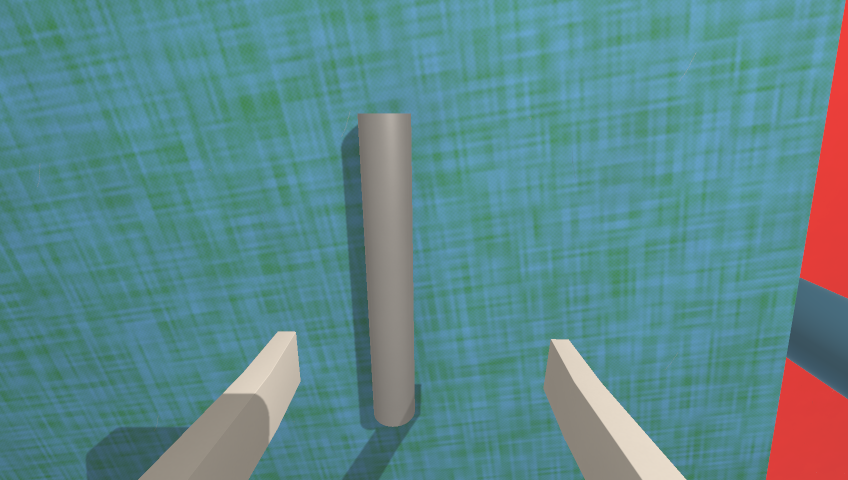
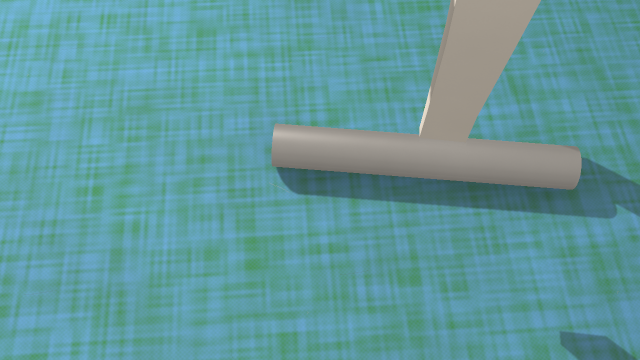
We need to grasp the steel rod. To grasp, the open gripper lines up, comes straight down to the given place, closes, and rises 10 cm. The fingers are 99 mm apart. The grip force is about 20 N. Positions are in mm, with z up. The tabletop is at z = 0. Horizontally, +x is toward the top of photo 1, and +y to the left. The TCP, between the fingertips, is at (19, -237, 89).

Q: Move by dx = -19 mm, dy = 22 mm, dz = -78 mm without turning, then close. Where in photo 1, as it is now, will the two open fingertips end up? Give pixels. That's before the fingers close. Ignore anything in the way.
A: (308, 305) and (469, 310)

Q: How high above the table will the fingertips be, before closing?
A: 10 mm

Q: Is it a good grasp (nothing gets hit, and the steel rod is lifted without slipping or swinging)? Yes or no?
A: Yes

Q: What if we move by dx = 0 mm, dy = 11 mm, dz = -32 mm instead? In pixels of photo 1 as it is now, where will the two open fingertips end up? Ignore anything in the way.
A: (297, 316) and (503, 321)

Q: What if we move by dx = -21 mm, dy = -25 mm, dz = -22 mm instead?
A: (370, 367) and (581, 373)
